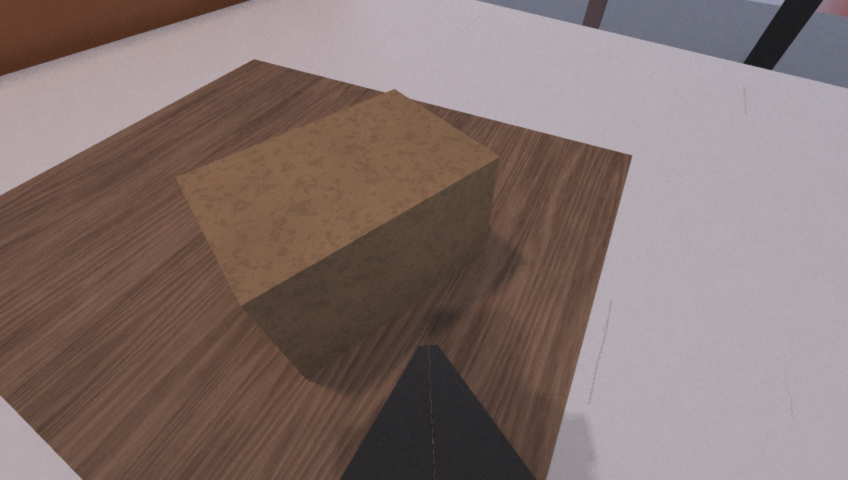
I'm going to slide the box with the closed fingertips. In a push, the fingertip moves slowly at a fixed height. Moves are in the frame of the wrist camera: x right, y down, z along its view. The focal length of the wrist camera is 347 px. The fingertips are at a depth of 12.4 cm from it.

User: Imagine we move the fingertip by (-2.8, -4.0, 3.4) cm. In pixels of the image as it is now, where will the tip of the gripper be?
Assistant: (366, 242)

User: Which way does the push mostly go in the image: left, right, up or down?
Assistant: up

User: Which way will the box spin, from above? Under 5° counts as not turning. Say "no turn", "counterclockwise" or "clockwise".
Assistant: no turn
